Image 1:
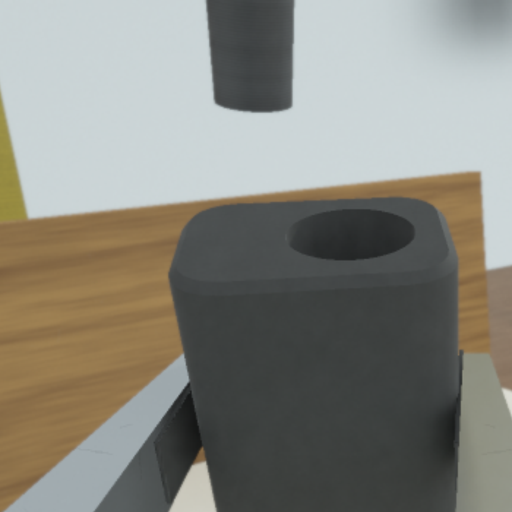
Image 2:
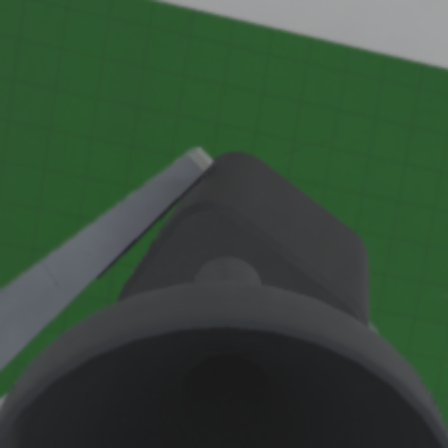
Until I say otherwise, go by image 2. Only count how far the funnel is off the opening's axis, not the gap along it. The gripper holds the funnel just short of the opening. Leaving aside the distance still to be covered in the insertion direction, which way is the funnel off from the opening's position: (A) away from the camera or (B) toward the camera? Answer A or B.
B

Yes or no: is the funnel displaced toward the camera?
Yes

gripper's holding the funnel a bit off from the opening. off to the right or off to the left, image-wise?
to the left

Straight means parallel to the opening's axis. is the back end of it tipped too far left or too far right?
right

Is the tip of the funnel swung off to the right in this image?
No.

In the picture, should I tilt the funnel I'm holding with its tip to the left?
No
